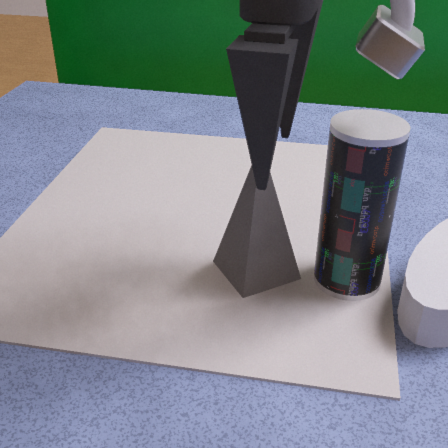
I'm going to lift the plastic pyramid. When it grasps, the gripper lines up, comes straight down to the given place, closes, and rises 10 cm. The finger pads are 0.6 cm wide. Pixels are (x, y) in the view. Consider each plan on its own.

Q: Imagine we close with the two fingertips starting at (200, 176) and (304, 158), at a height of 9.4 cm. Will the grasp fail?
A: No.

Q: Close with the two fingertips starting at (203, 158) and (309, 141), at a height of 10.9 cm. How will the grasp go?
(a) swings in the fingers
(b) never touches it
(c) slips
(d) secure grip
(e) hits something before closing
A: b

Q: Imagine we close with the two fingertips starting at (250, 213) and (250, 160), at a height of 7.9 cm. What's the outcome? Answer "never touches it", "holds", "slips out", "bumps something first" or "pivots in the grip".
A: slips out

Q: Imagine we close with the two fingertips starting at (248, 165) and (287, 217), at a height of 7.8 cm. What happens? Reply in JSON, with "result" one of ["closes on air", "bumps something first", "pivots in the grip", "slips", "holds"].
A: {"result": "holds"}

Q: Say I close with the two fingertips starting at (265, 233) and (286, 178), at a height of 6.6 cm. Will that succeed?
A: No

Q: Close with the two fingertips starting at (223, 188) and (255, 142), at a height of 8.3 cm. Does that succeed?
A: No

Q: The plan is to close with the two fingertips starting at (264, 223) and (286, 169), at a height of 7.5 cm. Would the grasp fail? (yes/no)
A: yes

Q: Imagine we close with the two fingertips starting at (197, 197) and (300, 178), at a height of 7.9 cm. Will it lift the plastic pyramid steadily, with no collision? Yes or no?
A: Yes

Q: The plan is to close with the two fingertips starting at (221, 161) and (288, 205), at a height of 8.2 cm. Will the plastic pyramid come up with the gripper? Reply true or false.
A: true

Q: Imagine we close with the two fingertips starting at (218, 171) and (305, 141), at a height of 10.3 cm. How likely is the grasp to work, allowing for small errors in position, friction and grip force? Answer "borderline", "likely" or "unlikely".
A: borderline
